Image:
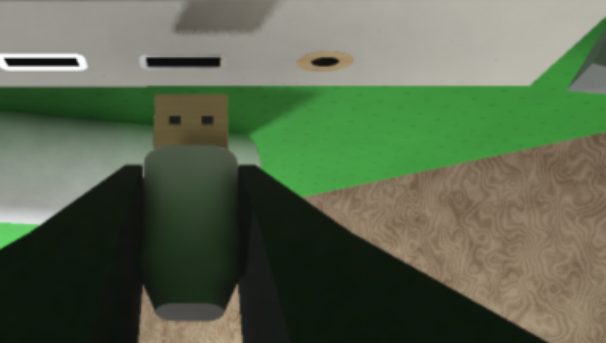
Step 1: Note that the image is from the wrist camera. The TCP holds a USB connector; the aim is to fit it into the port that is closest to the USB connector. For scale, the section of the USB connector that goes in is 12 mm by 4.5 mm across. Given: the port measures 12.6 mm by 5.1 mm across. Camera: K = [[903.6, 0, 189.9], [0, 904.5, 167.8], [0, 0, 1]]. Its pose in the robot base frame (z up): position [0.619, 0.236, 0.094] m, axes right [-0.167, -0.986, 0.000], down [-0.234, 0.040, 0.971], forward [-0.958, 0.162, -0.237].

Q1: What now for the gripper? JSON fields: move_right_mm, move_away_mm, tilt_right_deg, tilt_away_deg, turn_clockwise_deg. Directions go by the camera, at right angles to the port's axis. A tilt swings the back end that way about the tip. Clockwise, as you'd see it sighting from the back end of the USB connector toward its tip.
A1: {"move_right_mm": -1.3, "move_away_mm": -0.5, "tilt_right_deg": 0, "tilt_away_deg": 22, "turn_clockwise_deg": 0}
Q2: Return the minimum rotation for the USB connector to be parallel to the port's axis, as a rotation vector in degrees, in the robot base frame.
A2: [-3, -21, 0]
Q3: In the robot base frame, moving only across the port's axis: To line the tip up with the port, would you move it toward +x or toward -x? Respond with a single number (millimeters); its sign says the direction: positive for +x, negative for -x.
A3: +0.7
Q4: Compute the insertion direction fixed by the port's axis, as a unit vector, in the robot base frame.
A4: [0.00, 0.00, -1.00]
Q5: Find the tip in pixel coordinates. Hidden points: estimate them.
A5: [191, 102]
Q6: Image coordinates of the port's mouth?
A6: [183, 61]
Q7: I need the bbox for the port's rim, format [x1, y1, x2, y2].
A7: [145, 56, 221, 67]
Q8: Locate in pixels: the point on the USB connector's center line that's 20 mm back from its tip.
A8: [190, 202]
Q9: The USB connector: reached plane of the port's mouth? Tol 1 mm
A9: No
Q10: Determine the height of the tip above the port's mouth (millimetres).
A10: 6.9
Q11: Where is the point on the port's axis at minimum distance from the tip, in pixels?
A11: [183, 101]
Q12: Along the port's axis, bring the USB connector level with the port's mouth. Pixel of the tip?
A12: [191, 62]
